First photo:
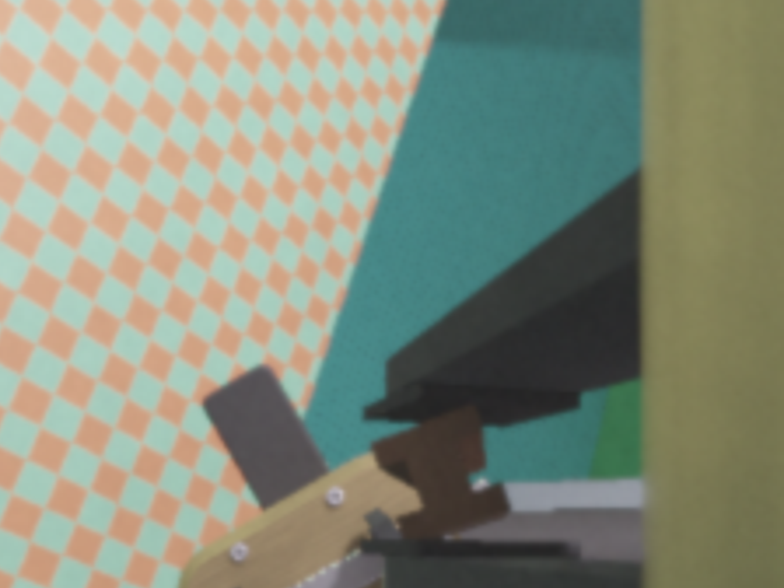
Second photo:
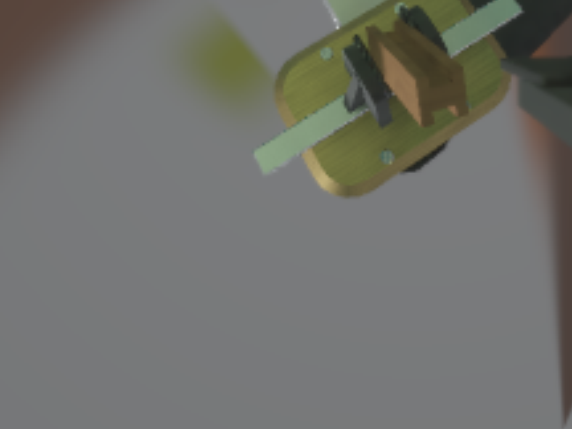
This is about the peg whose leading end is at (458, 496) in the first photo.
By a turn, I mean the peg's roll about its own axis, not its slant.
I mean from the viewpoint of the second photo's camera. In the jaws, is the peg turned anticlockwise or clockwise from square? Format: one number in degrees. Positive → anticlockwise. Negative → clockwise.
-19.2

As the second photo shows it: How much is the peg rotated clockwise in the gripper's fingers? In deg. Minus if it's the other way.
19.2

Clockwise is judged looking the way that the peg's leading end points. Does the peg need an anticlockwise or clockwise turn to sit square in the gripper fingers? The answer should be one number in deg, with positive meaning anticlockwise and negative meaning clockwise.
-19.2
